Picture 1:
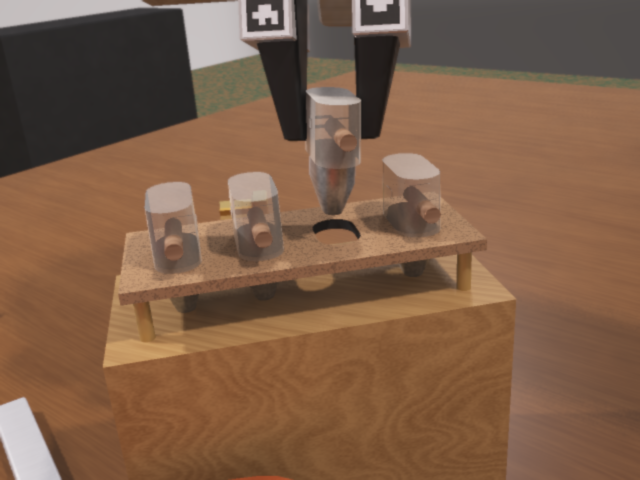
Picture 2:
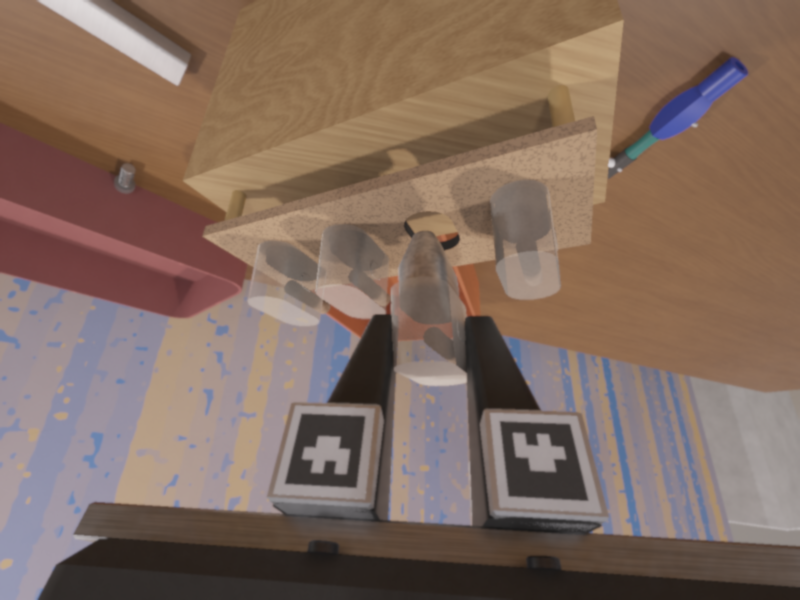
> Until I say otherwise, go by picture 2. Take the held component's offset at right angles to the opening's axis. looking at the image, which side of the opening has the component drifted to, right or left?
left

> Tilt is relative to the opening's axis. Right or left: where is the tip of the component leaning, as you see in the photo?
left

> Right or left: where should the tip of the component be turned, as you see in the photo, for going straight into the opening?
right

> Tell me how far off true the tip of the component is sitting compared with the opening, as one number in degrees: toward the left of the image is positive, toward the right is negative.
4°

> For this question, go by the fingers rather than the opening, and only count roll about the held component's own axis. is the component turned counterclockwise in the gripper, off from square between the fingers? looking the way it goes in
yes

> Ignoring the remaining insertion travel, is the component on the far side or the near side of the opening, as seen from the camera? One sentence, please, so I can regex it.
It is on the near side.

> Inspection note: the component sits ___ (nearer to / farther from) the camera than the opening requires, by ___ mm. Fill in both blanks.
Nearer to, 5.3 mm
